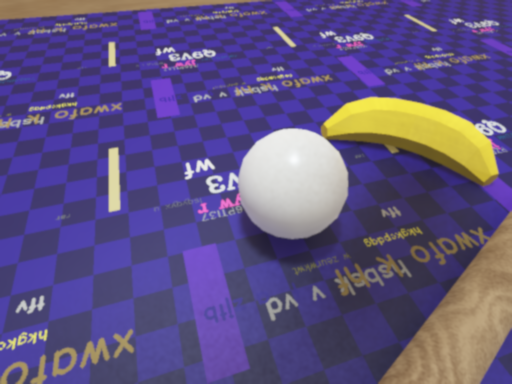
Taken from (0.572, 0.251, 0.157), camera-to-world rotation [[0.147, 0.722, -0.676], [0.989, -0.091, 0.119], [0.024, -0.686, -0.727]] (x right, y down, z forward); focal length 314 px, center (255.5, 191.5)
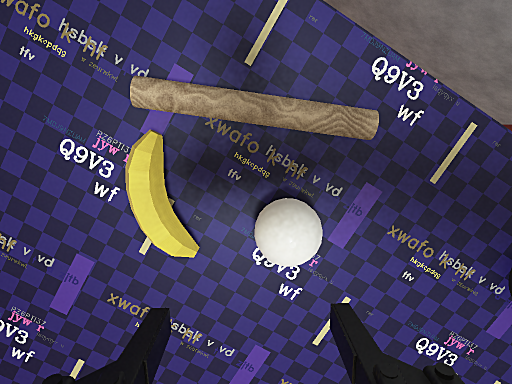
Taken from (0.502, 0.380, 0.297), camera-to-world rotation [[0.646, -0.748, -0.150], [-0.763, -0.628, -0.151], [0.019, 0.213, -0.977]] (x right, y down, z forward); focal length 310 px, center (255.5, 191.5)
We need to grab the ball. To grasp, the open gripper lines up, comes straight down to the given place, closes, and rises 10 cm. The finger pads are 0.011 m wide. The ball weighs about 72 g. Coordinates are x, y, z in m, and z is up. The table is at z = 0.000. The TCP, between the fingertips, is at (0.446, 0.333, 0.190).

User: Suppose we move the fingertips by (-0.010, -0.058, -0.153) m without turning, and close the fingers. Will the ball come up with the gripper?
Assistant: No
